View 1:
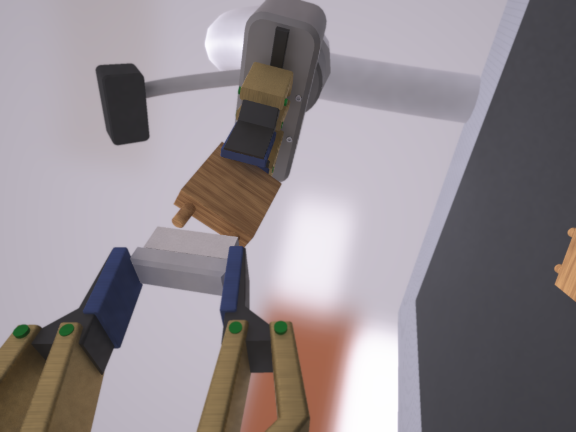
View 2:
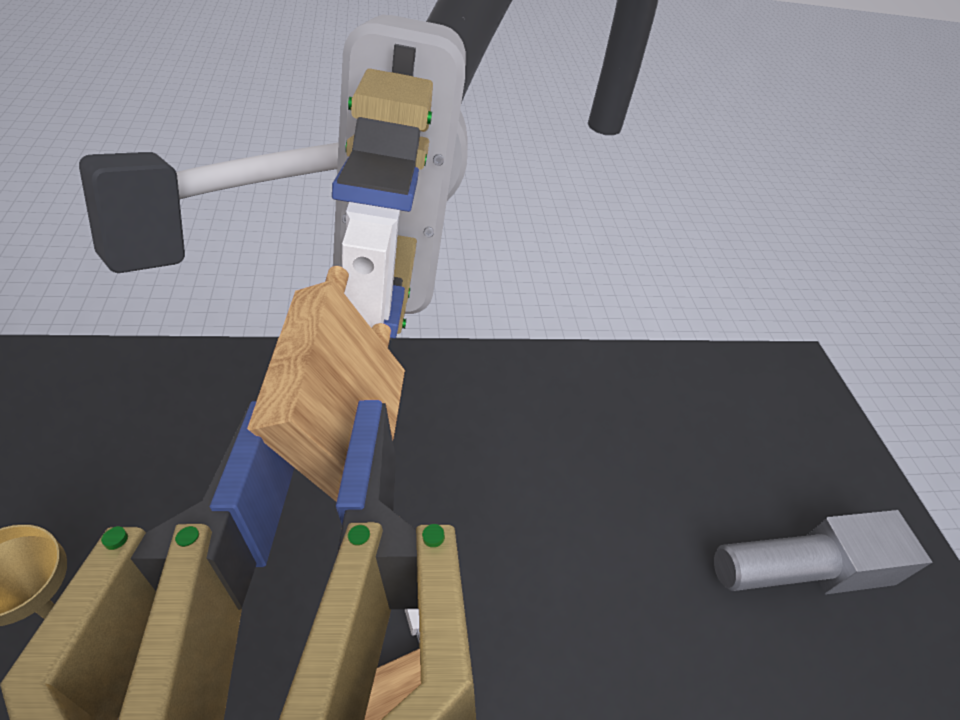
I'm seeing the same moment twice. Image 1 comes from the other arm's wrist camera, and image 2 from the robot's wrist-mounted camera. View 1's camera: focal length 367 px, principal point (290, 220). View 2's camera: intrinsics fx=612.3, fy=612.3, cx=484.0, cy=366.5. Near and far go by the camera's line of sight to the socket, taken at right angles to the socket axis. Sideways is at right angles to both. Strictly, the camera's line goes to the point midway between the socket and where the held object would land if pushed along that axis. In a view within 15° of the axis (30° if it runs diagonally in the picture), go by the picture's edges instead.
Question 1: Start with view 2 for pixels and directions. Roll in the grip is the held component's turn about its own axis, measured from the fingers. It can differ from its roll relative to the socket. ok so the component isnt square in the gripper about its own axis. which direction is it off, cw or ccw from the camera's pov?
ccw
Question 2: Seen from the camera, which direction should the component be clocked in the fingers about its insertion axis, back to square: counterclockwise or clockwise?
clockwise
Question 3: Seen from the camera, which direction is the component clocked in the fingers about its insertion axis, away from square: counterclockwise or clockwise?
counterclockwise
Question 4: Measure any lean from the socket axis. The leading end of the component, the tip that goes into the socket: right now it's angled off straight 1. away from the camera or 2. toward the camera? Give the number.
2
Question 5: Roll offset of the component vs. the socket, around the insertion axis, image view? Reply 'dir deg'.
ccw 32
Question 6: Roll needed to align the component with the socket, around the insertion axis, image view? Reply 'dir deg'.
cw 32
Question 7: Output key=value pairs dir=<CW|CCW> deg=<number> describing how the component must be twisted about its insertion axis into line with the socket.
dir=CW deg=32
